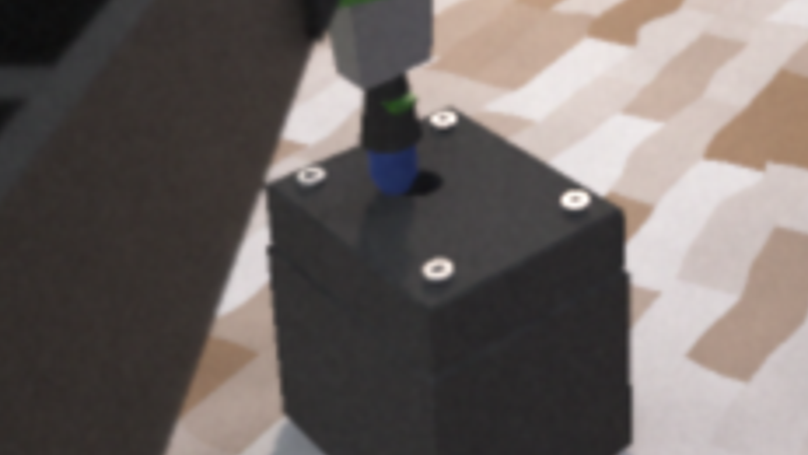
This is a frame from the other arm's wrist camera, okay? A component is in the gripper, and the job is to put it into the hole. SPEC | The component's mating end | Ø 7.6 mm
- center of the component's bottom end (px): [395, 185]
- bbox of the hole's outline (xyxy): [394, 170, 443, 196]
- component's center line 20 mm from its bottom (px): [385, 77]
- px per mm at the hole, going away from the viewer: 3.3
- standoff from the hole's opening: 0.3 mm
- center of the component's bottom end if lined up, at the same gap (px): [419, 181]
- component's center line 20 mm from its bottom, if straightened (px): [387, 73]
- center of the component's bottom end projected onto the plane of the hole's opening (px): [395, 187]
